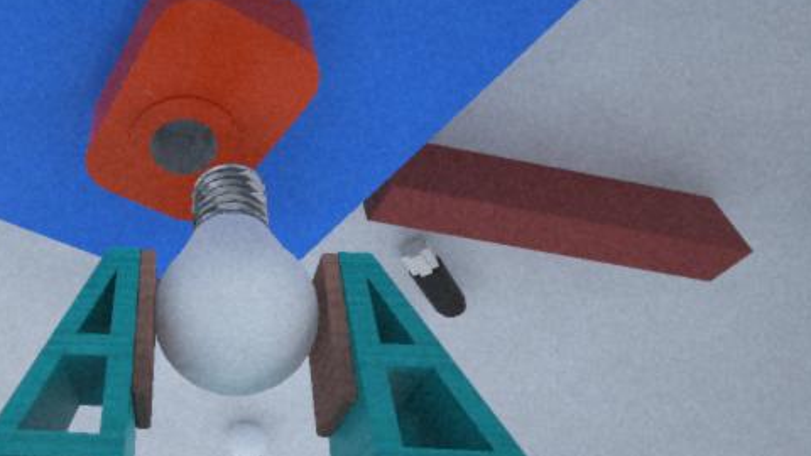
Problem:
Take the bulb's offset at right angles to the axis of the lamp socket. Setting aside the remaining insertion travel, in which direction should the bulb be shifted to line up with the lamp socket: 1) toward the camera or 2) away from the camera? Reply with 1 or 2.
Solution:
2
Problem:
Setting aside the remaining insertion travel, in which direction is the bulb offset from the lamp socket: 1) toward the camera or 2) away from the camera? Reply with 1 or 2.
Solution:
1
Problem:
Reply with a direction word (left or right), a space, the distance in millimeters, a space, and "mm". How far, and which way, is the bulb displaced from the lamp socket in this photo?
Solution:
right 9.0 mm
